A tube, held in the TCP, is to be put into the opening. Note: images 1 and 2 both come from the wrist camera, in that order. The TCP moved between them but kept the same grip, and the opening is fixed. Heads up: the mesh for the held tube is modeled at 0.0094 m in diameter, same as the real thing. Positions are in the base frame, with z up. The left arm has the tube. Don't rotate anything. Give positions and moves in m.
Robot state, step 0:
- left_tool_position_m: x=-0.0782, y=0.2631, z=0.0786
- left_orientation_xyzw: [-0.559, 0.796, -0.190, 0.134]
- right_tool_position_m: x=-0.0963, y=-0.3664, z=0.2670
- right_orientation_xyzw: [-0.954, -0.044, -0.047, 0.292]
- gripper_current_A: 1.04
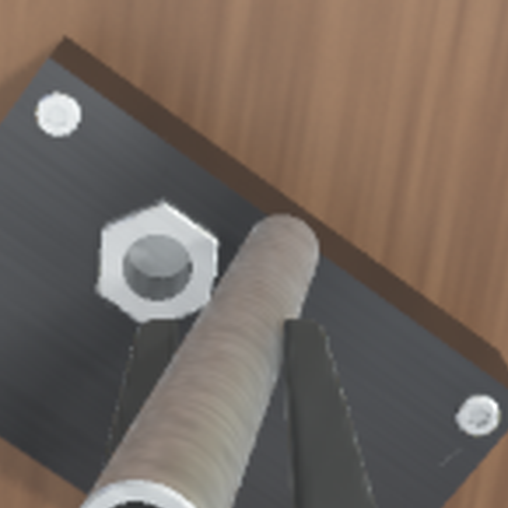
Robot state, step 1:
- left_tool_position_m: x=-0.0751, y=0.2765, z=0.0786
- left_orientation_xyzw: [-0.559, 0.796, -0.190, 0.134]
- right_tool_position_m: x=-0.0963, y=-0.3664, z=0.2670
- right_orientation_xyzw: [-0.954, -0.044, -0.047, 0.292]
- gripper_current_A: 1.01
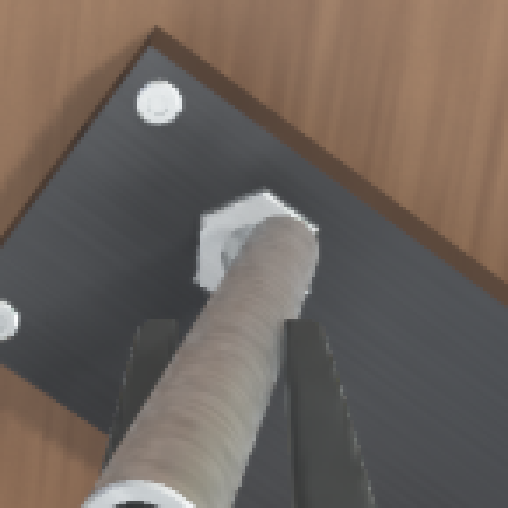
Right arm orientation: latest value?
[-0.954, -0.044, -0.047, 0.292]

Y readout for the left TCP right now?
0.2765

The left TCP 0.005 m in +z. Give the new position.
x=-0.0751, y=0.2765, z=0.0836
